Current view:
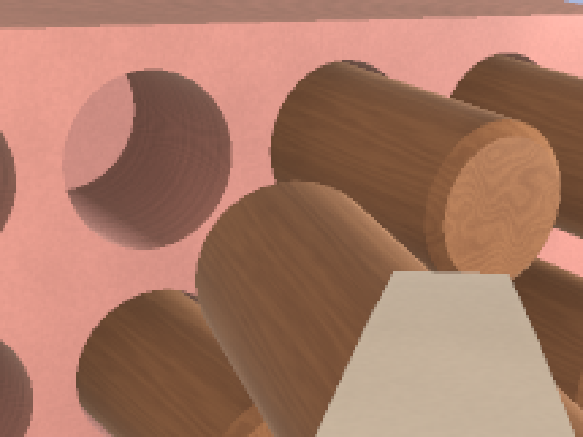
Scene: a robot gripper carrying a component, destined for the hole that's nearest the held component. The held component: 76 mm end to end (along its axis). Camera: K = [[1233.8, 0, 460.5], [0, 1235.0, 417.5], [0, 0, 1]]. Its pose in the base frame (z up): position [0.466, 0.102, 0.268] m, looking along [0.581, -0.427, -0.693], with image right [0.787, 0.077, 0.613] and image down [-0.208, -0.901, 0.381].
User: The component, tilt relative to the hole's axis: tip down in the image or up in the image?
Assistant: up

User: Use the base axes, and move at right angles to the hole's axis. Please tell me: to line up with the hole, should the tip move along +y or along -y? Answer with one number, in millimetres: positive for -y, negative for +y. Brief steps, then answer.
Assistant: Move down in the image ≈ -3.8 mm, along [-0.54, -0.84, 0.00]
Move farther from the camera ≈ -3.7 mm, along [0.84, -0.54, 0.00]
y: -3.8 × -0.84 + -3.7 × -0.54 = 5.2 mm
Answer: -5.2

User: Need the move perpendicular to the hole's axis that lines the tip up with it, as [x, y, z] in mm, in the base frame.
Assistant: [-1.1, 5.2, 0.0]

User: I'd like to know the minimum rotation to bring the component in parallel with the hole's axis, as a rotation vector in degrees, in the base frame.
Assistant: [-1, 15, 0]

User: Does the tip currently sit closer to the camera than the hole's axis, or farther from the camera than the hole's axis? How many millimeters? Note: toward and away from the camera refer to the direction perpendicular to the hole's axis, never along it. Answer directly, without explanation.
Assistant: 3.7 mm farther

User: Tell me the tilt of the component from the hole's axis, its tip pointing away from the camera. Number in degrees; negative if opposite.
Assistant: 12

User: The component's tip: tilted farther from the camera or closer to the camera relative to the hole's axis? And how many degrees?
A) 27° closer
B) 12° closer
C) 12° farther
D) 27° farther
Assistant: C
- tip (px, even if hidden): [288, 270]
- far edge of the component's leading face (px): [350, 308]
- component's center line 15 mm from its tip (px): [322, 313]
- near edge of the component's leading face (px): [220, 230]
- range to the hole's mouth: 19.1 cm
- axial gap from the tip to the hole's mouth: 37.3 mm
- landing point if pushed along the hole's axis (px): [159, 195]
